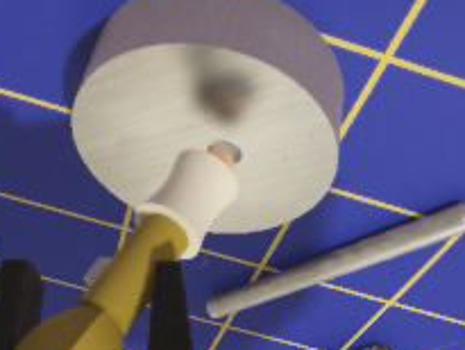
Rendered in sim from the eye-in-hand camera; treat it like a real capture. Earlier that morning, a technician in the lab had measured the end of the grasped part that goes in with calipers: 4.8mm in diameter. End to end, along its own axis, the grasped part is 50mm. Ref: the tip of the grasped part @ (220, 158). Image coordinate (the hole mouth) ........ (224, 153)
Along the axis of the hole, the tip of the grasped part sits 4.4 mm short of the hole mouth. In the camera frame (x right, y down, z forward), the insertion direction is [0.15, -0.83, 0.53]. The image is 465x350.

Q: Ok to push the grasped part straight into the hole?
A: Not yet. Swing the grasped part's tail end 19° right, pivoting on its tip. Shift the grasped part 3.8 mm farther from the camera. Then slide it straight in.
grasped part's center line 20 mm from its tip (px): (154, 247)
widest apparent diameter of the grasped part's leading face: 31 px
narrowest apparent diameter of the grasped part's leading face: 20 px
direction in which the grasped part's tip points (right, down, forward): [0.46, -0.71, 0.53]
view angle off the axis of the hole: 48°
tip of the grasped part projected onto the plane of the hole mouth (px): (224, 137)
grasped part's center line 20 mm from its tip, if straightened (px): (198, 265)
